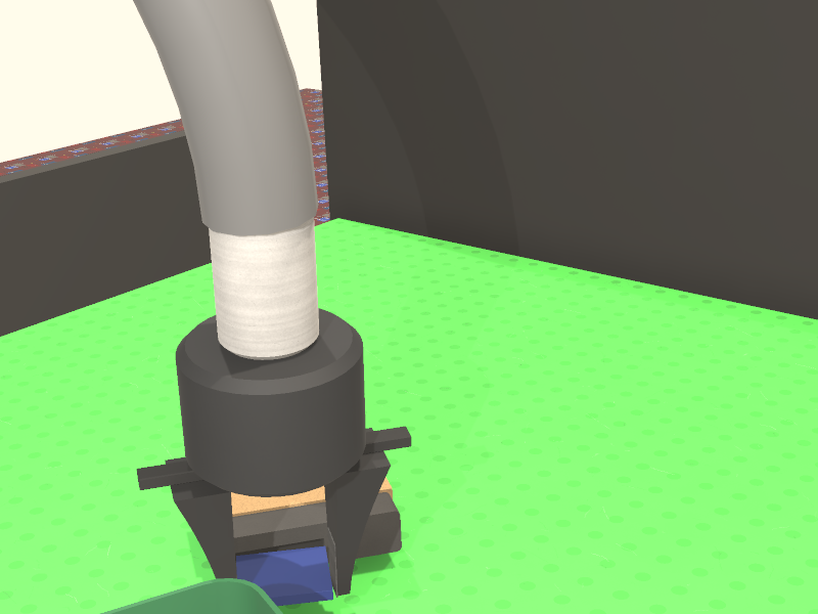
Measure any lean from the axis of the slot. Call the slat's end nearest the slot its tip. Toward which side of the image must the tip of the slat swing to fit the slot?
Left
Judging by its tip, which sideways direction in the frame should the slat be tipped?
Left
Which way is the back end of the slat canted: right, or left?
It's canted left.
